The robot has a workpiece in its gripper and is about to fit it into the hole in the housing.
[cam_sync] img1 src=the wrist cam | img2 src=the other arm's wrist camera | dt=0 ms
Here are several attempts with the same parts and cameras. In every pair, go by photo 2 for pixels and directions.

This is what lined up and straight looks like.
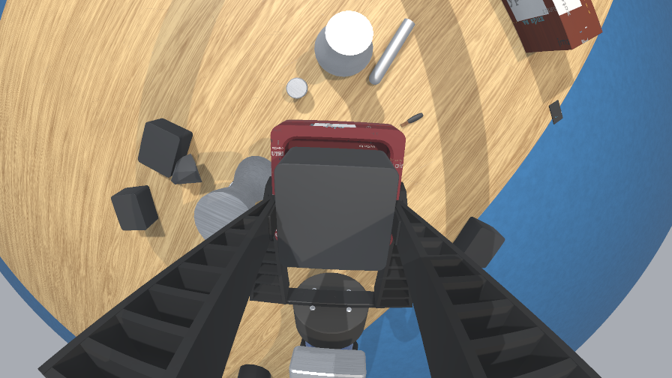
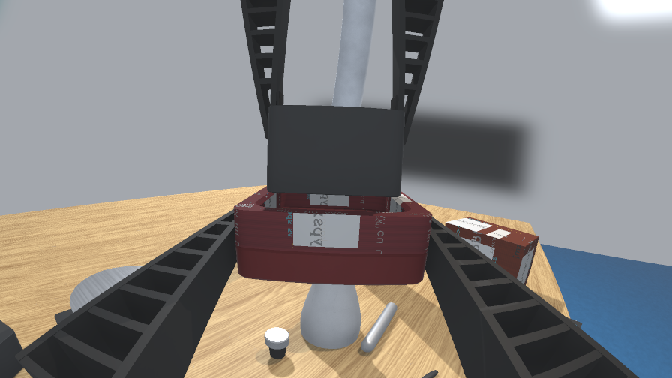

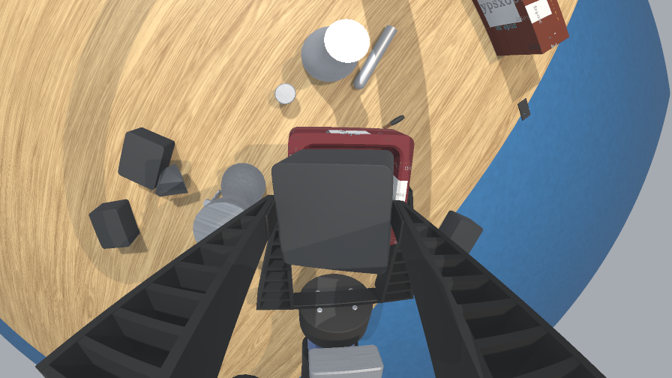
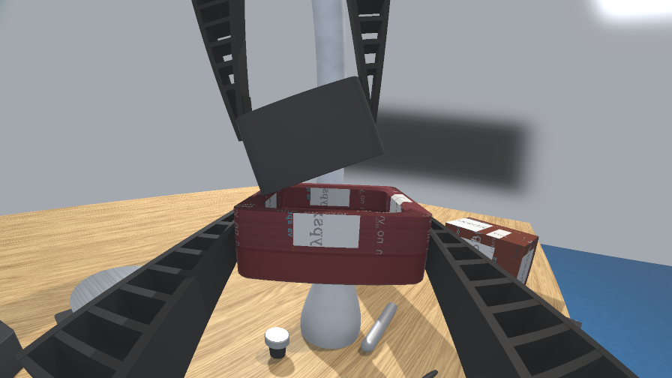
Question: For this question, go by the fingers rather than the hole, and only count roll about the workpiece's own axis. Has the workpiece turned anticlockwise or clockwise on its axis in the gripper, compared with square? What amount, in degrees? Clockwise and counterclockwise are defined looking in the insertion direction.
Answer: 4 deg anticlockwise
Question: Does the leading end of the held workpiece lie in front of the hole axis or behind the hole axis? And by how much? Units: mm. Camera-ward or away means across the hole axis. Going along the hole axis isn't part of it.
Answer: 4.3 mm behind
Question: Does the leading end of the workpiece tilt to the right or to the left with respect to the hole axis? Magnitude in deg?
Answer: 21 deg right
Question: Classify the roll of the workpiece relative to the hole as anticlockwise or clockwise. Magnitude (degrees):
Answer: 4 deg anticlockwise
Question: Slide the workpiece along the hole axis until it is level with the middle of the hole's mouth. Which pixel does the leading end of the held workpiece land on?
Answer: (321, 193)
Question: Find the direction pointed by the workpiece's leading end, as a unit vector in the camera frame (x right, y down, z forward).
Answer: [0.33, 0.93, 0.14]
